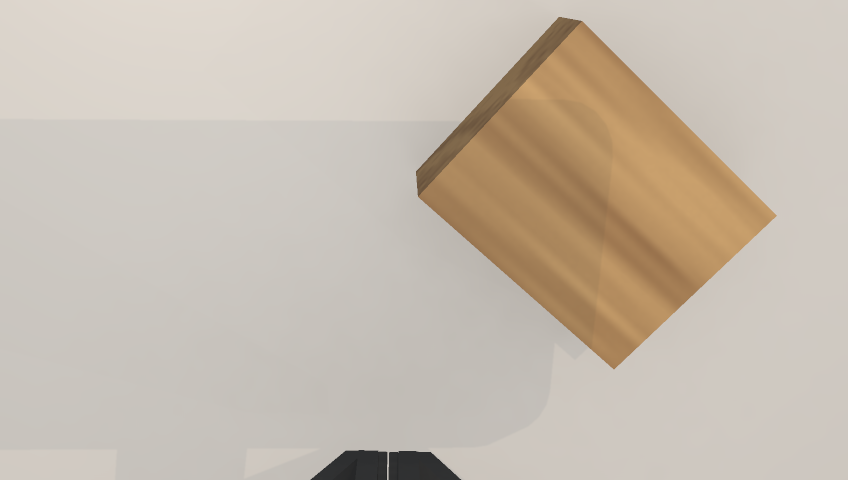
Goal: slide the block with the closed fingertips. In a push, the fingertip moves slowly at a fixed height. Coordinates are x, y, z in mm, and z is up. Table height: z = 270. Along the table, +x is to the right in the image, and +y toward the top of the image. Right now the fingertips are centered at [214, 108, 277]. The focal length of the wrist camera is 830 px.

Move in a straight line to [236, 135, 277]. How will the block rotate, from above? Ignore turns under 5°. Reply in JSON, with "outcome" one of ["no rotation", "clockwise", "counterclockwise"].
{"outcome": "counterclockwise"}

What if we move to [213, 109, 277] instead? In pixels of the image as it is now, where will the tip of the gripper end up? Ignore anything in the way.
[386, 460]
